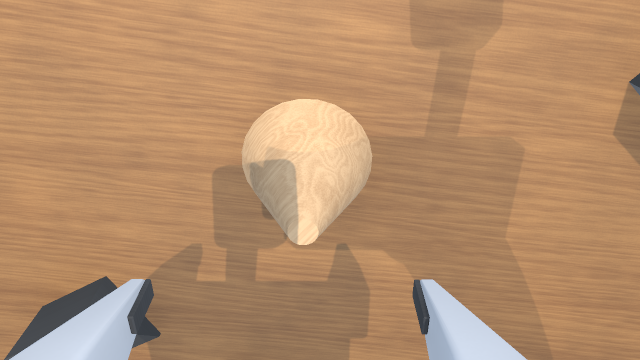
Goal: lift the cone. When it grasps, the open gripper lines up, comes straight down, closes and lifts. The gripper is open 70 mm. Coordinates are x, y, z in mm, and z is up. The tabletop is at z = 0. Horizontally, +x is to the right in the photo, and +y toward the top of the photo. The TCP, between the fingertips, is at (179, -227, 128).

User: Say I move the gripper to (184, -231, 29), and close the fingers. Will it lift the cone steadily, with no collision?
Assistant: No

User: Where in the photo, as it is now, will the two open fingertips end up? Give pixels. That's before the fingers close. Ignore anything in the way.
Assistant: (230, 148) and (384, 148)

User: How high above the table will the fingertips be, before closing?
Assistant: 29 mm

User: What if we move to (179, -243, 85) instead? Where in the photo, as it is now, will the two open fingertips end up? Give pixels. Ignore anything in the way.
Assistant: (196, 242) and (388, 242)

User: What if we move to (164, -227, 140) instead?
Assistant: (77, 317) and (359, 318)

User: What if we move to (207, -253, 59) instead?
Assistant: (278, 225) and (443, 225)

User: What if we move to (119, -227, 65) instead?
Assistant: (46, 177) and (227, 177)

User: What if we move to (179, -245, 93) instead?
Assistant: (192, 260) and (390, 260)

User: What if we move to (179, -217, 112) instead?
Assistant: (165, 223) and (406, 223)

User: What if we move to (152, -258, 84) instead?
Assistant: (131, 273) and (314, 273)
